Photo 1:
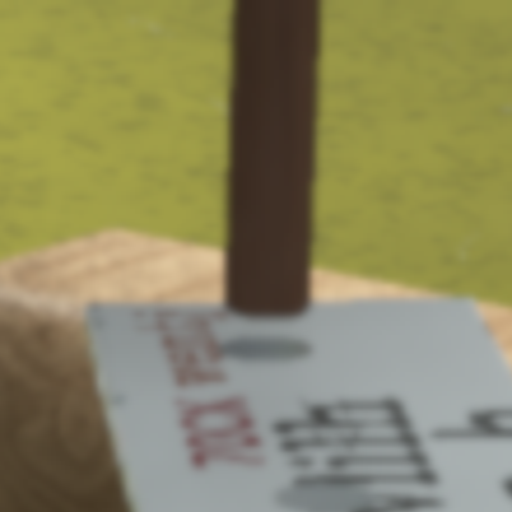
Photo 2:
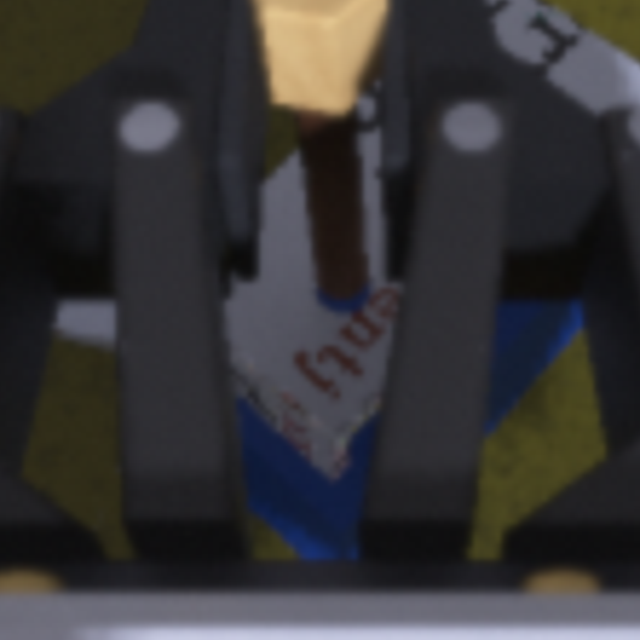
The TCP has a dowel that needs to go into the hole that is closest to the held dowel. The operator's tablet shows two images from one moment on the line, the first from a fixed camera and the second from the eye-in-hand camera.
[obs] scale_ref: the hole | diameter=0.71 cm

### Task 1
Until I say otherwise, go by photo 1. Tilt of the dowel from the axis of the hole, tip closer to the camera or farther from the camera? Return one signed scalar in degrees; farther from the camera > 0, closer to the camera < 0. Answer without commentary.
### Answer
0
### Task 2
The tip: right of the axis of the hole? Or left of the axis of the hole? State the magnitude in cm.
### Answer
0.0 cm
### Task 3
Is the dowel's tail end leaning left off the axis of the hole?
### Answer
no
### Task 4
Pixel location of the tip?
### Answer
(266, 309)
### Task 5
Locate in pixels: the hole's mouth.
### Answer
(265, 348)
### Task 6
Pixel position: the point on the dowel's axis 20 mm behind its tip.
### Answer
(275, 37)
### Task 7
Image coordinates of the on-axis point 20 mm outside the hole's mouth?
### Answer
(266, 78)
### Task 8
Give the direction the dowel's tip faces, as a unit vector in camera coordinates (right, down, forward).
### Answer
[-0.05, 0.91, 0.41]
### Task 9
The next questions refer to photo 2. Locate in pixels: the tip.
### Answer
(341, 276)
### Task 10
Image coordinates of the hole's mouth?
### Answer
(343, 287)
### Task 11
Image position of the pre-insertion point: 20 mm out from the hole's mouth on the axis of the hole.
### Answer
(340, 204)
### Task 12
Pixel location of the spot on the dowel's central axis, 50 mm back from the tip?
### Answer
(318, 16)
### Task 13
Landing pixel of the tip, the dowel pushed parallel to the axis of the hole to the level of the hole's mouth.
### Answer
(342, 287)
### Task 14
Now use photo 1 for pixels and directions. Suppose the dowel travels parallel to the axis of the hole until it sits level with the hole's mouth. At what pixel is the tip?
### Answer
(266, 348)
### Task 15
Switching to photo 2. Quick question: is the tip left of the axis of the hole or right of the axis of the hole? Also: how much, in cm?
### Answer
0.0 cm
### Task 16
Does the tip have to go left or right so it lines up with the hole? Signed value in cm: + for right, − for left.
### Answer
0.0
